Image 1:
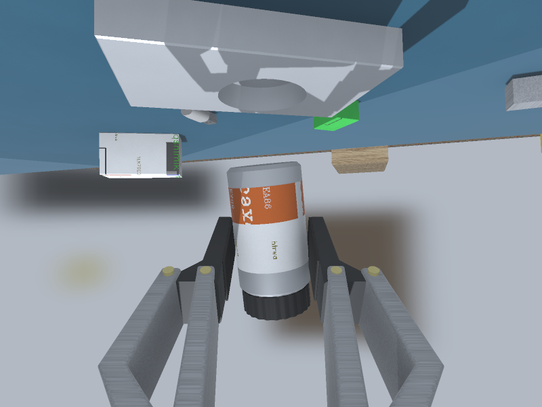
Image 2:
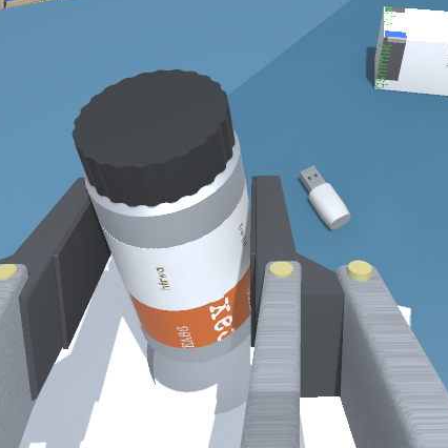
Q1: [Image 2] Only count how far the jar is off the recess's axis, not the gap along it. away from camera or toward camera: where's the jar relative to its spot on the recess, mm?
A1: toward camera, 2.1 mm
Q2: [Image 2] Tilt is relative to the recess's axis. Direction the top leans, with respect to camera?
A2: Away from the camera.
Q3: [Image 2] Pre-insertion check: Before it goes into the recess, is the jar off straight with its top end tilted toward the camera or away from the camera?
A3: Its top end is tilted 11° away from the camera.
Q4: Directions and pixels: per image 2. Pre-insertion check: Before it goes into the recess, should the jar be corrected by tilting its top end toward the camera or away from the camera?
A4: Its top end should be tilted 11° toward the camera.
